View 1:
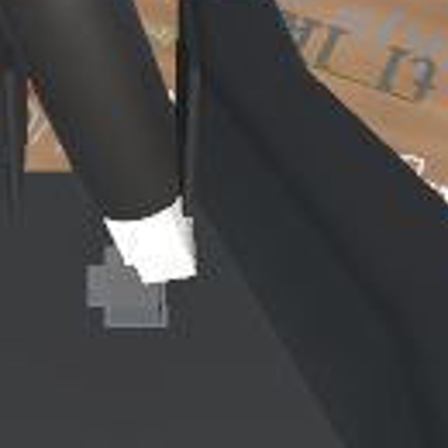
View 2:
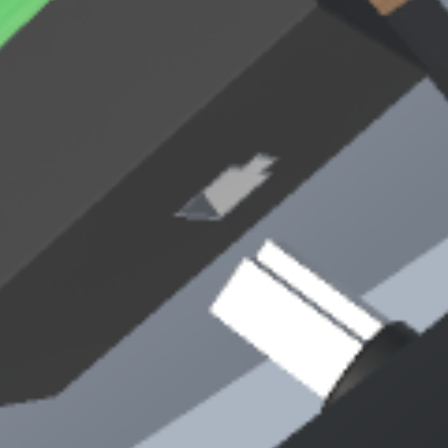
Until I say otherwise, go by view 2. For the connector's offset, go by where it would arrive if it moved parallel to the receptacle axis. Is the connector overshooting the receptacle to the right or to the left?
left

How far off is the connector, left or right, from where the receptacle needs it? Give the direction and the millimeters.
4.0 mm left

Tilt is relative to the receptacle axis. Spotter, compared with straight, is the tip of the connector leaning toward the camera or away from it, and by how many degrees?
Away from the camera, 3.5°

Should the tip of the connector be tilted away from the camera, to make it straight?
No

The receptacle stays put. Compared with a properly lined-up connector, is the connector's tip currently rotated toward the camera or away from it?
The tip is rotated 3.5° away from the camera.

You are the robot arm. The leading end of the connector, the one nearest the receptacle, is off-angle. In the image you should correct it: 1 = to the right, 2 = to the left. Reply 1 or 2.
1

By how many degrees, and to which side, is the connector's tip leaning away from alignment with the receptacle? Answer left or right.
14.5 degrees, left

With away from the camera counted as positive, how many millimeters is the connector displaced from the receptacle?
1.9 mm

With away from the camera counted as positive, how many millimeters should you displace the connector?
-1.9 mm
